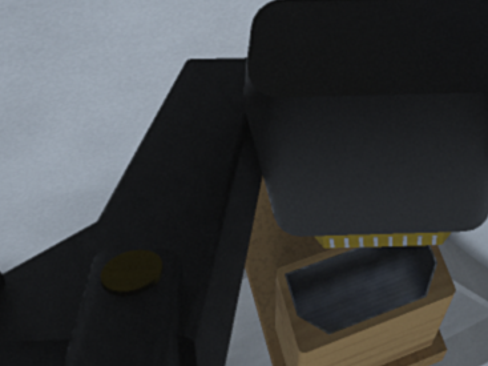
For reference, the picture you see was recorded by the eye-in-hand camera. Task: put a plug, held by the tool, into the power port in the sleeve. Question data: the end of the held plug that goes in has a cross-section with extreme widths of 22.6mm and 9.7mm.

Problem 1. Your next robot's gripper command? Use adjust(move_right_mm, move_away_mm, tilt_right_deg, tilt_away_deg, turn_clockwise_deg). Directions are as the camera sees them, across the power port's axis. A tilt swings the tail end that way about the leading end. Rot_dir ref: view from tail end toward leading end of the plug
adjust(0.0, 0.0, 5, 3, -20)

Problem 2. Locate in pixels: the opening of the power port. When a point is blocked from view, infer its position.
(366, 281)

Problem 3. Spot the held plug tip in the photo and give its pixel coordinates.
(382, 211)

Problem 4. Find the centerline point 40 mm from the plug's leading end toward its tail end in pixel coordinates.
(380, 69)

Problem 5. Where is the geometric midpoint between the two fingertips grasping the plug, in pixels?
(380, 102)

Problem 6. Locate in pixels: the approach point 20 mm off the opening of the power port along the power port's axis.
(377, 232)

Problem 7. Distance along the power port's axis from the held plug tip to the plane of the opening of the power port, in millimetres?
27.5 mm

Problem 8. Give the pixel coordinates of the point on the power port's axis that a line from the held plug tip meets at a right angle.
(382, 211)

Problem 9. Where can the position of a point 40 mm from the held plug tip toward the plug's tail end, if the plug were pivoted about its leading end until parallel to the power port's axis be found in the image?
(418, 56)

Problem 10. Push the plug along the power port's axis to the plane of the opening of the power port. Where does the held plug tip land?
(366, 281)

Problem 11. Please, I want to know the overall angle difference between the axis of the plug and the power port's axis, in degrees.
6°
